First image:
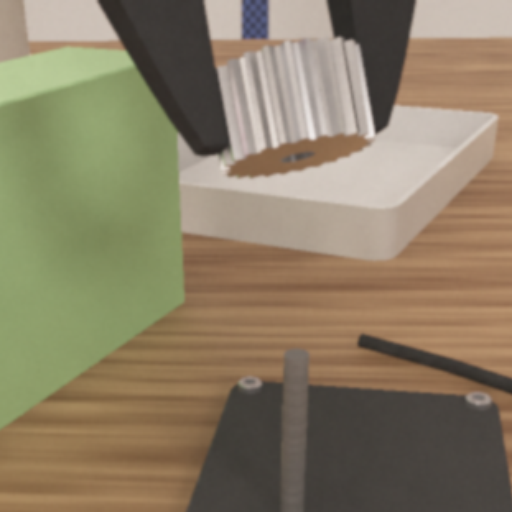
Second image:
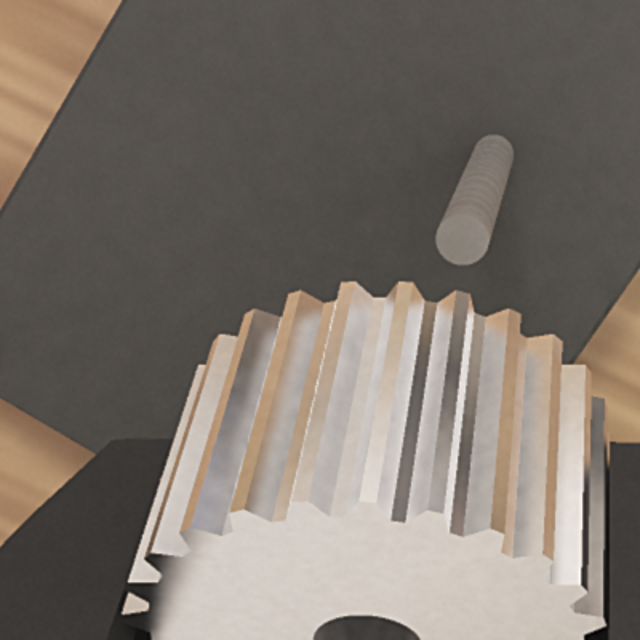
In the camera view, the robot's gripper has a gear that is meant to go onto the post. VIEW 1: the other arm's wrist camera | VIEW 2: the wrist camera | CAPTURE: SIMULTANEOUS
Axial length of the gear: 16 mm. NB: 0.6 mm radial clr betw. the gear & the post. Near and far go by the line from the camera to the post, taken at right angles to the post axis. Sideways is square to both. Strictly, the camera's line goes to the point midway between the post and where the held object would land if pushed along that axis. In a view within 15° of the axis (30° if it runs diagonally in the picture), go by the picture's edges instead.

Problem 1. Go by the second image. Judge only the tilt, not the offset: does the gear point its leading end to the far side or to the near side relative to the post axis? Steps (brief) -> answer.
If it were straight, the gear would be seen about 25° from end-on
It's seen about 52° from end-on
Its tail end leans 52 - 25 = 27° to the far side, so its leading end points to the near side
Final answer: Near side
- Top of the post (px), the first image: [296, 354]
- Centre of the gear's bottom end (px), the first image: [297, 157]
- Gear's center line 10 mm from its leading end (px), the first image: [287, 100]
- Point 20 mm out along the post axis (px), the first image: [299, 257]
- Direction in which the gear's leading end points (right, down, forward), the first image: [0.19, 0.98, 0.10]
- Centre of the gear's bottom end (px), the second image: [402, 427]
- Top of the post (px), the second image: [462, 239]
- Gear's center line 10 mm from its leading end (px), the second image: [381, 559]
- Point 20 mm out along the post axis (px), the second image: [437, 307]
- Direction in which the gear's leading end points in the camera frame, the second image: [0.02, -0.64, 0.77]
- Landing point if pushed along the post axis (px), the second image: [459, 264]
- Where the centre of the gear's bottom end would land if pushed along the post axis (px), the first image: [292, 349]
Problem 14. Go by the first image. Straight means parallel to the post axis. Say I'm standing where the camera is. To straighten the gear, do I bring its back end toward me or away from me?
Toward
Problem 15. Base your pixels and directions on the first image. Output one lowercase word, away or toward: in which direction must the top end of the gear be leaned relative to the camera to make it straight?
toward
